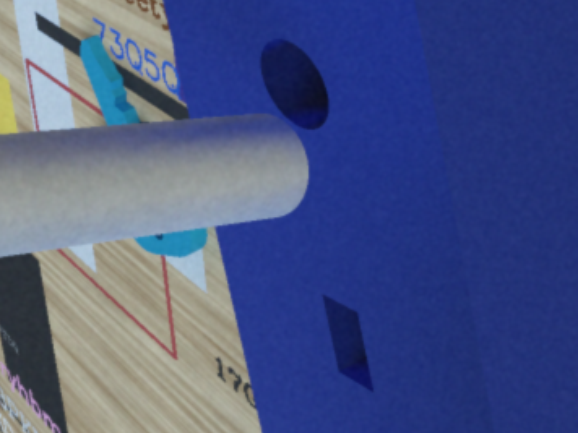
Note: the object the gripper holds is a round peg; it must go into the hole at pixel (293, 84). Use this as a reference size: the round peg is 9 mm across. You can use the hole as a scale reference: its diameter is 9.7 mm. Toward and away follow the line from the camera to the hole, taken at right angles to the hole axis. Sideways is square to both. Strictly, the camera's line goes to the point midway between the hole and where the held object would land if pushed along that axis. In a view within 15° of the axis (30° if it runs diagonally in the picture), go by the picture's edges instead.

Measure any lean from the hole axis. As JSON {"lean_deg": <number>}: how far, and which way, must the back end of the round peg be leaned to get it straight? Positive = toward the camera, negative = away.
{"lean_deg": -20}
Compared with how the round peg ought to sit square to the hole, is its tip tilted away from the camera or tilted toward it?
Away from the camera
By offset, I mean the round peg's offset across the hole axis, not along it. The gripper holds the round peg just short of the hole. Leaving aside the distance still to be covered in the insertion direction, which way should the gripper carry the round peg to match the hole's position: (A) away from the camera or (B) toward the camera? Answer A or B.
A
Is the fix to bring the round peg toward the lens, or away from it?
Away from the lens, 10.8 mm.
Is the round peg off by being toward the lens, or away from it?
Toward the lens, 10.8 mm.
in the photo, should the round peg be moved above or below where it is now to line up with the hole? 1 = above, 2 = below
1
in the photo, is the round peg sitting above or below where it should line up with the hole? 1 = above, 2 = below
2
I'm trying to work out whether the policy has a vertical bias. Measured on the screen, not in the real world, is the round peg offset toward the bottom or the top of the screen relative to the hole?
Bottom
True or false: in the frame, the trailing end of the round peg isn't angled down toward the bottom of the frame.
True
